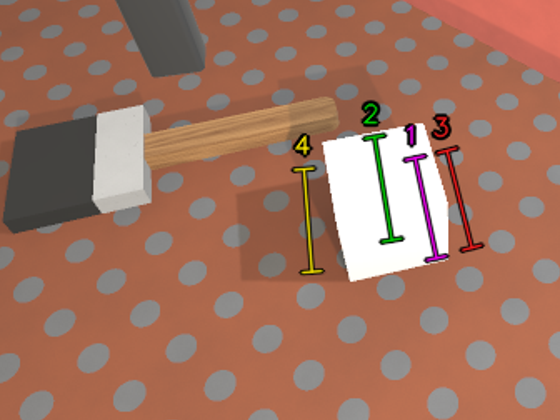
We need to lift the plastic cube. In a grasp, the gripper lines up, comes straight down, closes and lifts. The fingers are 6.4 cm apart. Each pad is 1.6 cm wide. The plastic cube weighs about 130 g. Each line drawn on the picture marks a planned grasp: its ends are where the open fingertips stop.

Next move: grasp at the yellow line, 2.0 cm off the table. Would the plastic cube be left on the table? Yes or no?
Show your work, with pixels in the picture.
Open fingertips: [304, 169] and [311, 271]
Way in: clear.
Between the pads: nothing. They close 0.6 cm to the side of it.
Answer: Yes
